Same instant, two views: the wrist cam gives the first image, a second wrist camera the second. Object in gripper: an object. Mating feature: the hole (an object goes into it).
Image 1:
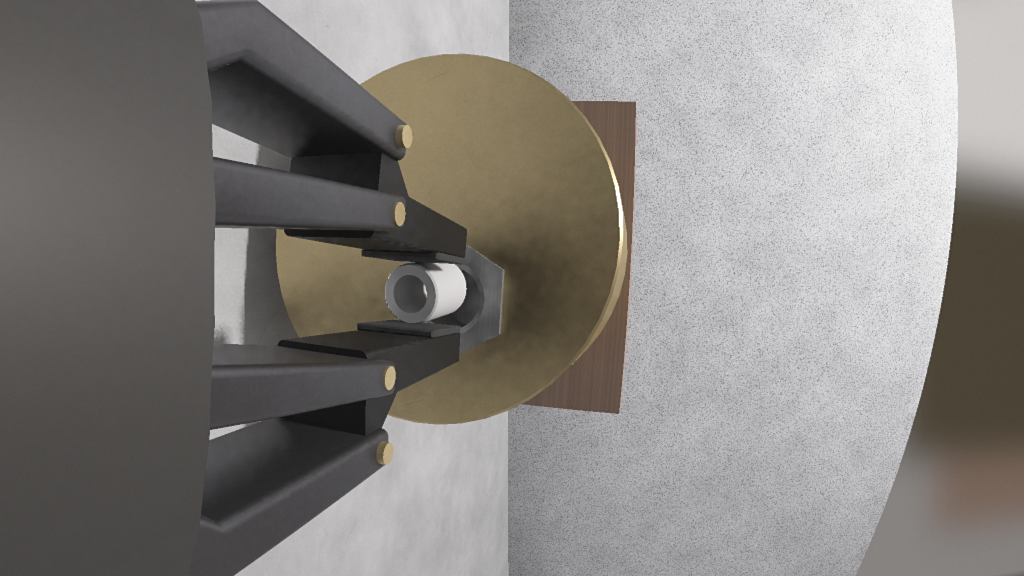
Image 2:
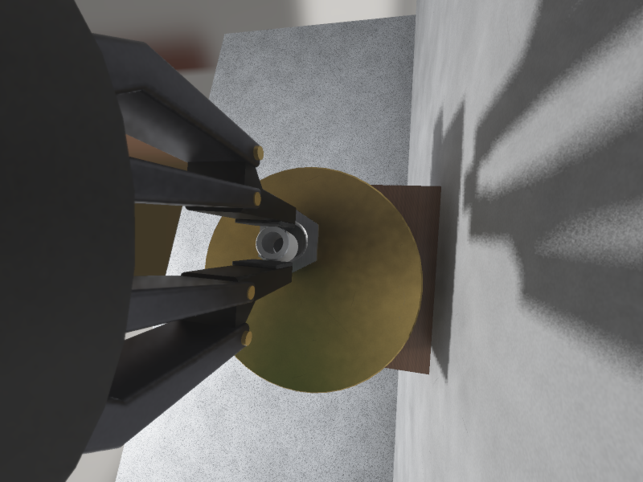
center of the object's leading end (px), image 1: [440, 287]
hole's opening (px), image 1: [448, 298]
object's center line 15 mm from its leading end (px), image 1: [417, 292]
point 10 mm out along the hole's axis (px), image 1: [436, 298]
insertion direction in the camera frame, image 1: [0.24, 0.01, 0.97]
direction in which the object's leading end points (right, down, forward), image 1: [0.32, -0.10, 0.94]
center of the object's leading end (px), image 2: [282, 247]
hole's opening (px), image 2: [287, 240]
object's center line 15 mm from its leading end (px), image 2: [274, 243]
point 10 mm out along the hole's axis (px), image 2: [281, 240]
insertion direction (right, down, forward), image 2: [0.22, 0.01, 0.98]
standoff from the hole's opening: 7.1 mm
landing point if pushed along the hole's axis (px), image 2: [287, 247]
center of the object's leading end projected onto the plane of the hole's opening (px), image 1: [449, 287]
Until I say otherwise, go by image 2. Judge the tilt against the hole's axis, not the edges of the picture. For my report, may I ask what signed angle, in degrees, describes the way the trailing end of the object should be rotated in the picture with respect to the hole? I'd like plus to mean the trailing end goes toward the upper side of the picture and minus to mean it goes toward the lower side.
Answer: -7°
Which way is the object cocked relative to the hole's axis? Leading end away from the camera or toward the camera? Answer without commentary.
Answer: away
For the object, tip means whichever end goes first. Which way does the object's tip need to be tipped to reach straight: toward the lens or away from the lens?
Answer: Toward the lens, by 5°.
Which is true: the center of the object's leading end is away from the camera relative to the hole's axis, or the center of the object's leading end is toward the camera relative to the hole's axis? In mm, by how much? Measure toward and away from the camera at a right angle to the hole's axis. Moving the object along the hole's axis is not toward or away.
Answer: away, 0.2 mm
